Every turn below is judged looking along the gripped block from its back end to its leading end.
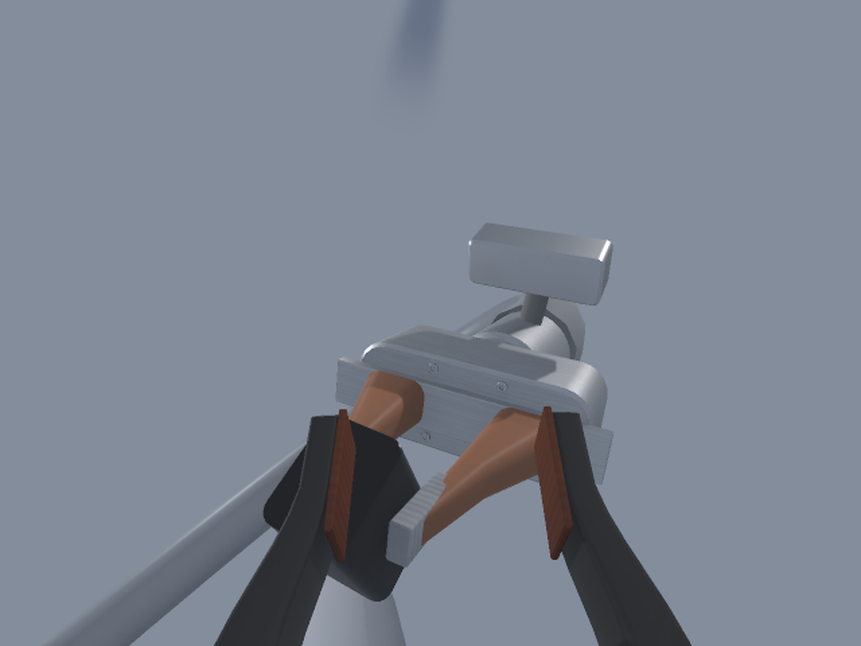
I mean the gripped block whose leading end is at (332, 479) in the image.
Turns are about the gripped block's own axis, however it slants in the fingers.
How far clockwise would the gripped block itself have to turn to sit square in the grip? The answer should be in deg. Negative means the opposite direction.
4

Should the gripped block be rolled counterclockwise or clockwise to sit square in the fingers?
clockwise
